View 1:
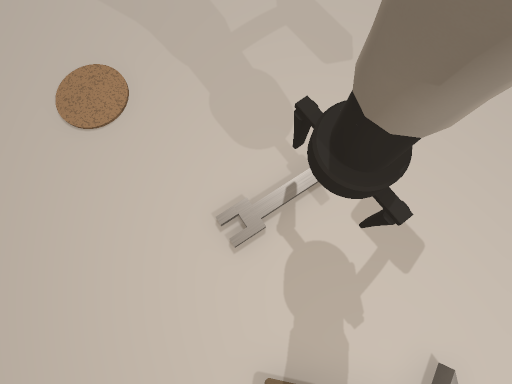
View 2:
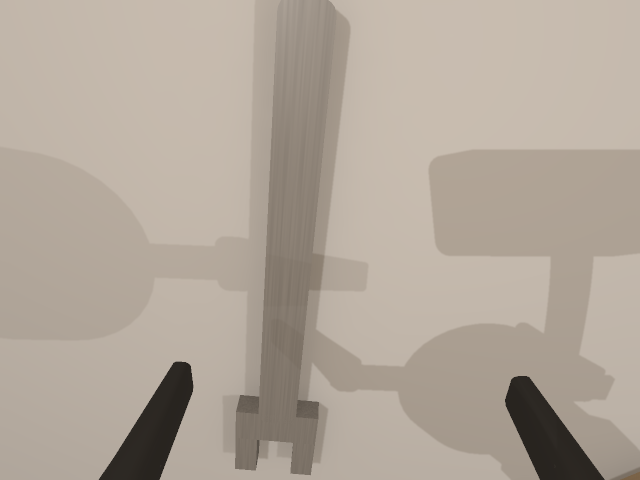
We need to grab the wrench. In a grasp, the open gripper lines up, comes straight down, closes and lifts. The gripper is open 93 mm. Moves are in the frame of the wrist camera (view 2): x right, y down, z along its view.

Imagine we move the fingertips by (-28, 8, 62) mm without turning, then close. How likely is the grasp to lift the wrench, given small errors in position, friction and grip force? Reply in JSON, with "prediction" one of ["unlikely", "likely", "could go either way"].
{"prediction": "likely"}
